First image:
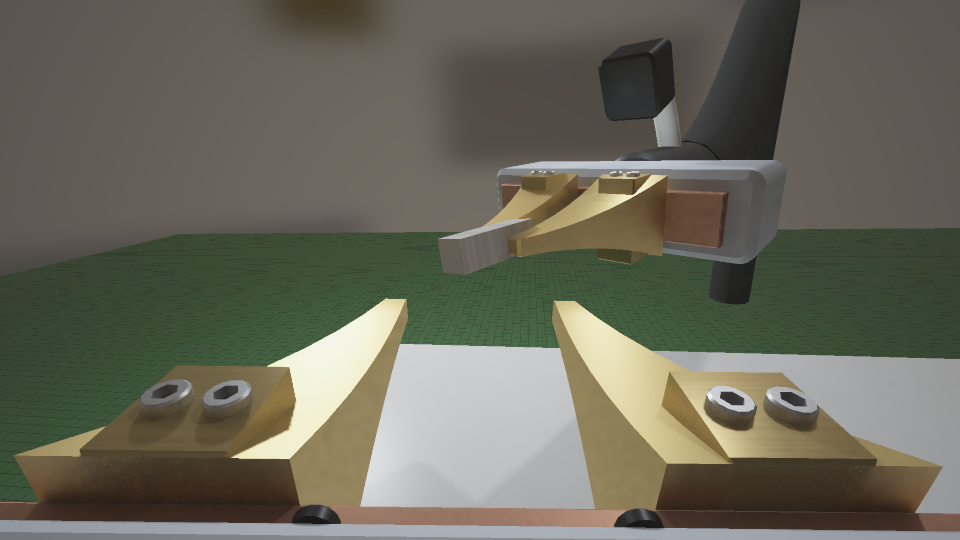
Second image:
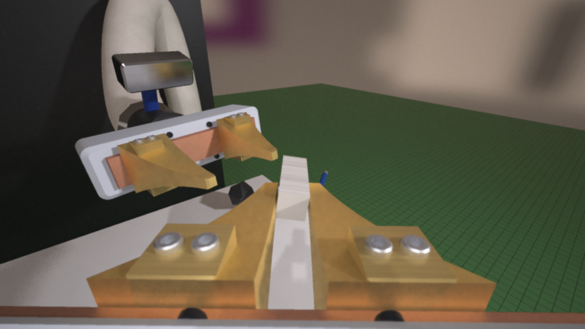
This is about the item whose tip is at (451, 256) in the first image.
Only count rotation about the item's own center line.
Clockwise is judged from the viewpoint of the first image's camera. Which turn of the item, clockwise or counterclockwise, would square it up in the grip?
clockwise
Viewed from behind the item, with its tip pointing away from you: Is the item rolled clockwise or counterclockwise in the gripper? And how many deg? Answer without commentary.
7.4° clockwise
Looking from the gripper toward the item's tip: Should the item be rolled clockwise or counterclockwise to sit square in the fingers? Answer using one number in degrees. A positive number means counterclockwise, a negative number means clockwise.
7.4
